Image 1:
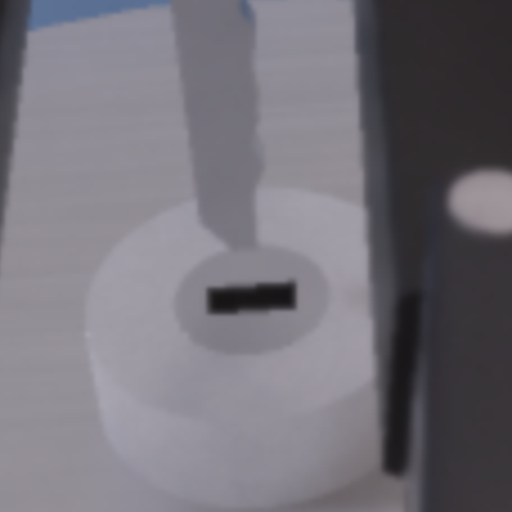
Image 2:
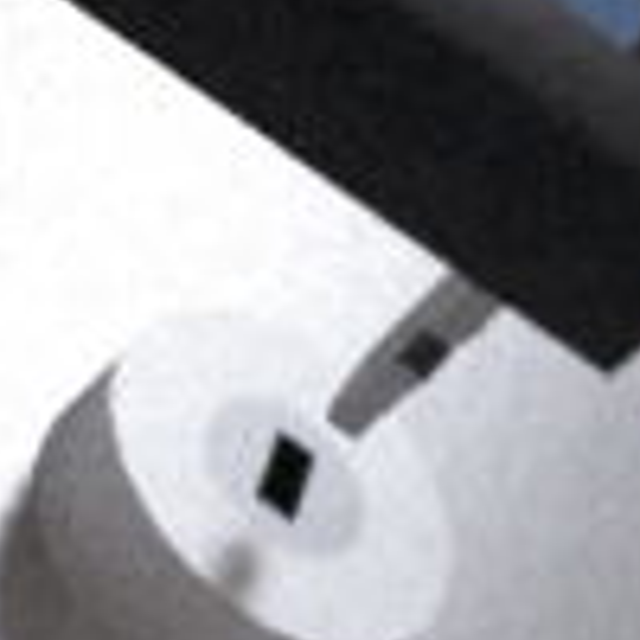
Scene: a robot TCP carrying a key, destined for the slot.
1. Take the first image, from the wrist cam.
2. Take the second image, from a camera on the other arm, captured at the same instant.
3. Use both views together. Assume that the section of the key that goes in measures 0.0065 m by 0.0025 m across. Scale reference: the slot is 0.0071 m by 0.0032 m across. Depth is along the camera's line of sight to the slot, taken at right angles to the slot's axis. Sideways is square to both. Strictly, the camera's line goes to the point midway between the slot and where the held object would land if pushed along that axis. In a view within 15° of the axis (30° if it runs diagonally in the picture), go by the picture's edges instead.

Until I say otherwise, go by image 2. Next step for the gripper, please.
It's lined up and straight, so slide it straight in.
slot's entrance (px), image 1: (251, 298)
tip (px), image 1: (245, 238)
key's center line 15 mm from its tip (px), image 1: (227, 87)
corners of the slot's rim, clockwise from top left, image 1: (207, 288), (296, 281), (296, 309), (206, 316)
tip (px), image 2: (343, 421)
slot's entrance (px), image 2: (285, 476)
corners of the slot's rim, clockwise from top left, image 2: (277, 428), (316, 456), (293, 525), (254, 496)
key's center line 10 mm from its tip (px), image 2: (437, 331)
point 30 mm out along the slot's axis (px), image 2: (576, 197)
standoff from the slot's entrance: 6.3 mm
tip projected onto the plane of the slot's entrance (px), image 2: (285, 477)
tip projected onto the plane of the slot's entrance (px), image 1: (253, 298)

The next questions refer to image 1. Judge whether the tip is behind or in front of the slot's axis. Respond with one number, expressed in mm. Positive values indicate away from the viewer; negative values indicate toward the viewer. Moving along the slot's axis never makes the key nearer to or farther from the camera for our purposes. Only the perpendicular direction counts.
0.0
